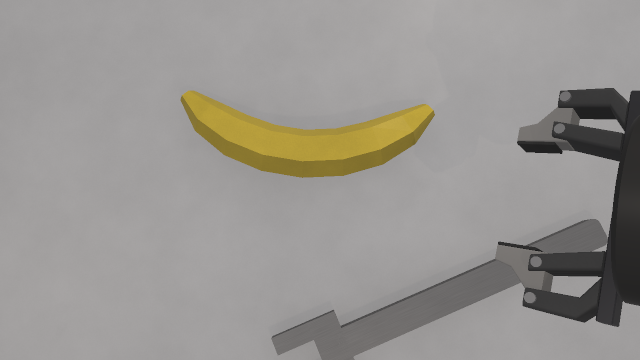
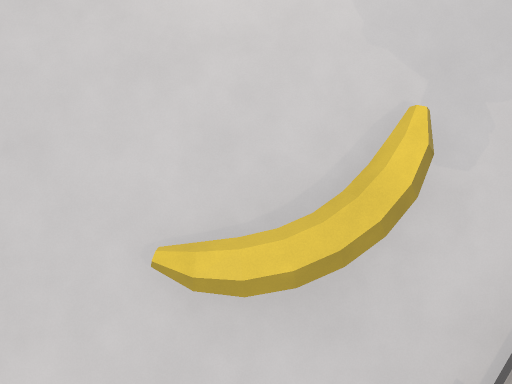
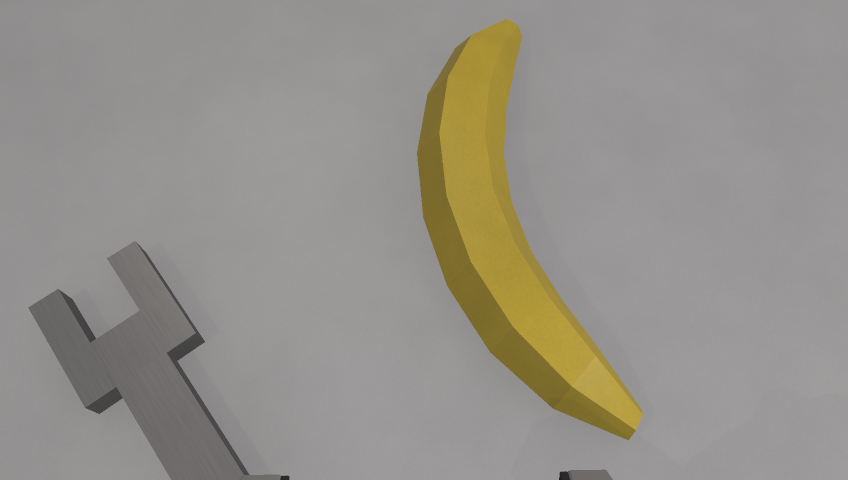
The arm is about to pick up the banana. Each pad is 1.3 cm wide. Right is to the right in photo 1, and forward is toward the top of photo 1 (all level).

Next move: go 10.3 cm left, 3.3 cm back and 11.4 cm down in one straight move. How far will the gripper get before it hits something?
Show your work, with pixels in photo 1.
Path of the gripper's tip: (512, 195) to (299, 267)
Height above the table: 11.7 cm to 0.3 cm
After 14.4 cm, a finger hits the wrench at (312, 320).
Answer: About 14.4 cm
